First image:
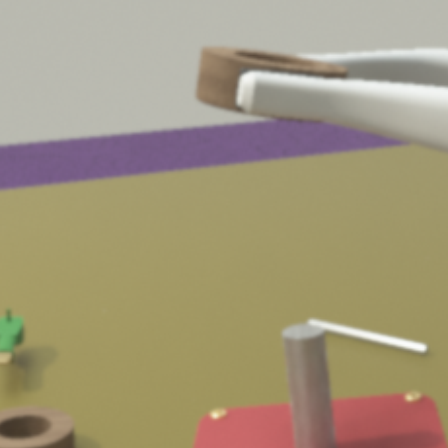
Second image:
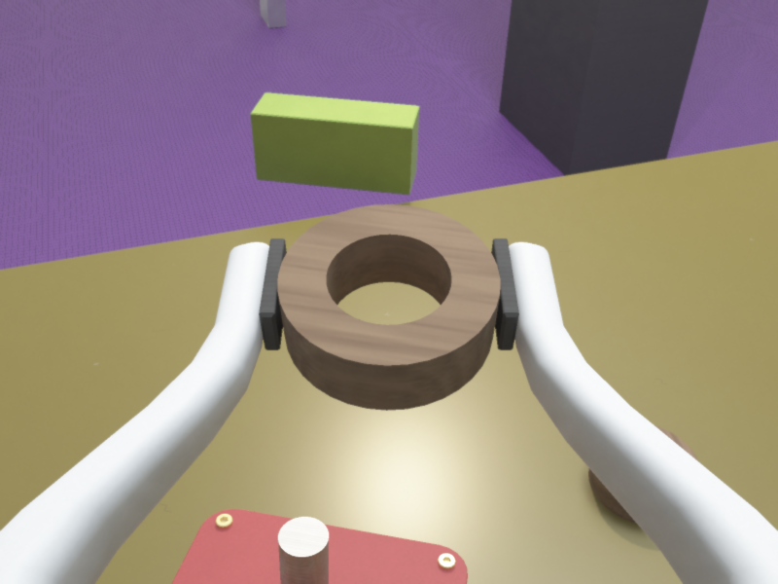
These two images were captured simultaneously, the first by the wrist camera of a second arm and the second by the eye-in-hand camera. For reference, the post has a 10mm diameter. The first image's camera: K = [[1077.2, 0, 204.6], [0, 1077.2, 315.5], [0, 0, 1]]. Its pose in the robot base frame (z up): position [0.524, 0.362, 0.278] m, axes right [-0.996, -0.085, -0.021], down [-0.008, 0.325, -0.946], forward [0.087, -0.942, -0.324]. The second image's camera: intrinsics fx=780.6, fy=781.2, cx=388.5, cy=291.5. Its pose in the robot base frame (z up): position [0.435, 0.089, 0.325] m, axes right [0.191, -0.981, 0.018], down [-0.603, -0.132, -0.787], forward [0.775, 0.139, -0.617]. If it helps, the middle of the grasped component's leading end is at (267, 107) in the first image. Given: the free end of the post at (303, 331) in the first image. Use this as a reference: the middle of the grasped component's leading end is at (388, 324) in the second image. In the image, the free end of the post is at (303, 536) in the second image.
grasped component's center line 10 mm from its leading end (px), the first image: (273, 64)
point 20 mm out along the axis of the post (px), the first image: (294, 249)
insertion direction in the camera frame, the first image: [0.13, 0.94, 0.31]
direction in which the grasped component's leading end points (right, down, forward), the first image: [-0.13, 0.94, 0.32]
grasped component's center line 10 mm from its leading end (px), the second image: (388, 282)
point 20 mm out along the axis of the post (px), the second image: (301, 462)
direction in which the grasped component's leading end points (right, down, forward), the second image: [0.00, 0.68, 0.73]
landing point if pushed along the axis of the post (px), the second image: (378, 536)
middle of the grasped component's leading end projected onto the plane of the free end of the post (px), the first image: (290, 312)
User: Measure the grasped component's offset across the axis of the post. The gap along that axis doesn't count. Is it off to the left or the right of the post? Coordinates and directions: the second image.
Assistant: right
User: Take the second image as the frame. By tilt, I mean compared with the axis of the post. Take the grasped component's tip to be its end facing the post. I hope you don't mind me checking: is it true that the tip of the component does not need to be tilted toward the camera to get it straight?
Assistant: No
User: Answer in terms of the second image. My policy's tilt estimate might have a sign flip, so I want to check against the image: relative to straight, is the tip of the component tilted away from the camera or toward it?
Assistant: The tip is tilted away from the camera.
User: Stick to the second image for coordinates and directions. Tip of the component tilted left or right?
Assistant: Right
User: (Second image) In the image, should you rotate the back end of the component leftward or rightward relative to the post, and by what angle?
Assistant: Rightward, 3°
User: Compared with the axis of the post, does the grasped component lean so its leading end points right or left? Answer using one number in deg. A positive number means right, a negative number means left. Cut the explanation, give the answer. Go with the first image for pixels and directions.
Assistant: -15
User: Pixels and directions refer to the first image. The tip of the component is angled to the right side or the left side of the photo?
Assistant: It is angled to the left side.
